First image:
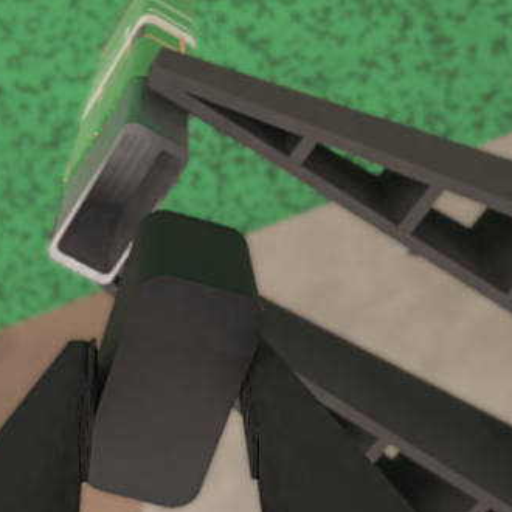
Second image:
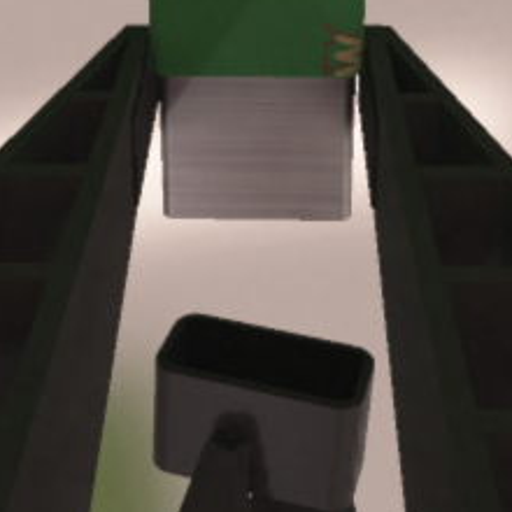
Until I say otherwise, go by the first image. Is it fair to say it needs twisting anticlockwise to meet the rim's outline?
No
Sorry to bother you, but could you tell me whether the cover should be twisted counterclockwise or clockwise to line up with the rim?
Clockwise
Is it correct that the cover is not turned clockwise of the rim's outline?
Yes
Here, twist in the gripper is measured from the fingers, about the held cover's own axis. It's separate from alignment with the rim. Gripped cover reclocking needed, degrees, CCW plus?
+18.2°
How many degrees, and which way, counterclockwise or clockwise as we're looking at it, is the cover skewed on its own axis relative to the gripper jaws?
18.2 degrees clockwise
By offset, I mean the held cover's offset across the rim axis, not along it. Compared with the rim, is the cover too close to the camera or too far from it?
Too far
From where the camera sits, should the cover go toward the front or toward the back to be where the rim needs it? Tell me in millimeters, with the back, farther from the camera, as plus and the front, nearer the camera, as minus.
-6.1 mm
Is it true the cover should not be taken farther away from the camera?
Yes
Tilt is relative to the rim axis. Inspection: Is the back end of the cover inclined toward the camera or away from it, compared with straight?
The back end is inclined 2.8° toward the camera.
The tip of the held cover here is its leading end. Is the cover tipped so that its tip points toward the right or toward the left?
Its tip points toward the left.
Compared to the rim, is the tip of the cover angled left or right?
Left.
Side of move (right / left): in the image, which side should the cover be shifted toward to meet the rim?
Left
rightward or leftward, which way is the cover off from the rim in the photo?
rightward
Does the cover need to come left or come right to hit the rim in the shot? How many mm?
Left, 9.3 mm
